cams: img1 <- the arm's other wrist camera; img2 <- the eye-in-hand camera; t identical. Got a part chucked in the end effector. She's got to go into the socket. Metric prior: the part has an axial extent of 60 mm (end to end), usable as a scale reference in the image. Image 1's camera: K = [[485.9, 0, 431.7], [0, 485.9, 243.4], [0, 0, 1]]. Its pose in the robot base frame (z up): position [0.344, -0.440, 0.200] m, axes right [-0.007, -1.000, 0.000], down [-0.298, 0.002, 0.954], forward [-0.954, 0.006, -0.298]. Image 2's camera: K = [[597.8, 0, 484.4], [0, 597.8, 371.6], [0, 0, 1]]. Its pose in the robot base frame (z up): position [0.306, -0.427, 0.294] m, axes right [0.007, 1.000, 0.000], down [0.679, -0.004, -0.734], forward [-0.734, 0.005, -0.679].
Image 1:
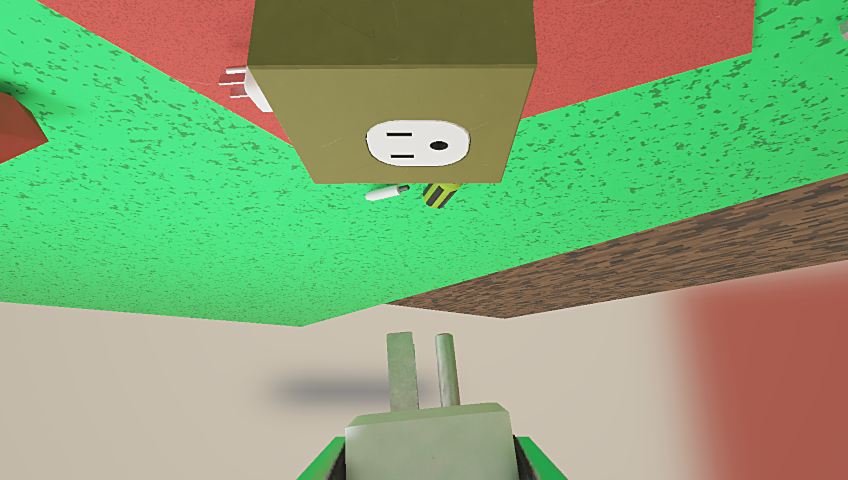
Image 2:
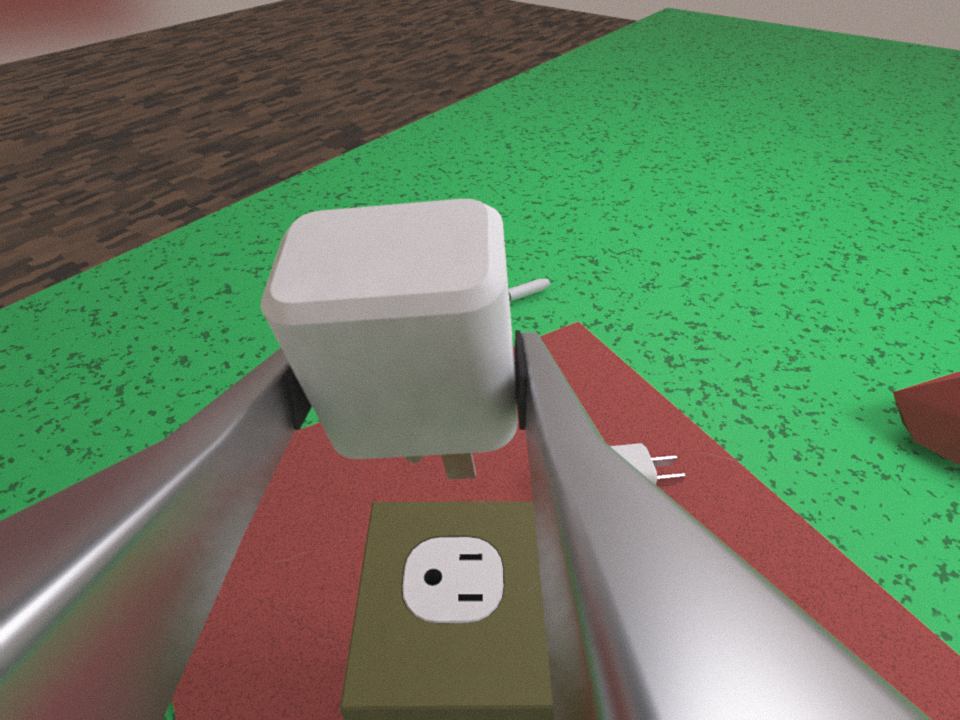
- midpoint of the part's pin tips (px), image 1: (420, 337)
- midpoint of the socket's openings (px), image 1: (418, 145)
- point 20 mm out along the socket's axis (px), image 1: (417, 210)
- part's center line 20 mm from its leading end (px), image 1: (427, 418)
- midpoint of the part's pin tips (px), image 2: (440, 454)
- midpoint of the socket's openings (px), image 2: (453, 576)
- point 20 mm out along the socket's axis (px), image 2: (450, 539)
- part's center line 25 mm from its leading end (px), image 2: (422, 387)
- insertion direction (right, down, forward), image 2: [0.00, 0.73, 0.68]
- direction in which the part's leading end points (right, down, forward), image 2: [0.09, 0.64, 0.76]
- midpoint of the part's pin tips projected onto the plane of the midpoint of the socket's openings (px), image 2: (449, 572)
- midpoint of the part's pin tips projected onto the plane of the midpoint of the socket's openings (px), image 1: (422, 148)
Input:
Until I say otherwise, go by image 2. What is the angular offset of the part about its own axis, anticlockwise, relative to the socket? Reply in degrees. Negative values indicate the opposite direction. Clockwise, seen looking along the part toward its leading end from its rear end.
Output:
0
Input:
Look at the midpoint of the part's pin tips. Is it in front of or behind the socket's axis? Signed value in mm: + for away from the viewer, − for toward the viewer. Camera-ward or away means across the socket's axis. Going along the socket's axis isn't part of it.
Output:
2
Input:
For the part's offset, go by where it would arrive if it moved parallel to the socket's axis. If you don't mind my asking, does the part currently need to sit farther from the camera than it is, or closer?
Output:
closer
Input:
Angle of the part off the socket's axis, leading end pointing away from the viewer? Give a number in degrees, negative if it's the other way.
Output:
7
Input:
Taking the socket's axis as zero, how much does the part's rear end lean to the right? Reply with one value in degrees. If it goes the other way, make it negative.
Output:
-6
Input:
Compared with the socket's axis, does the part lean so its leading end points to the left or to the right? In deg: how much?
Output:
6° right
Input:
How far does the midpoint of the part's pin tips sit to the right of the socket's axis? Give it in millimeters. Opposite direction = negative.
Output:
-1
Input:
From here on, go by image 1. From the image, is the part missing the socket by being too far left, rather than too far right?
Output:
No
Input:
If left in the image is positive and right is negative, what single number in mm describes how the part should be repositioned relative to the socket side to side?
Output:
+1 mm
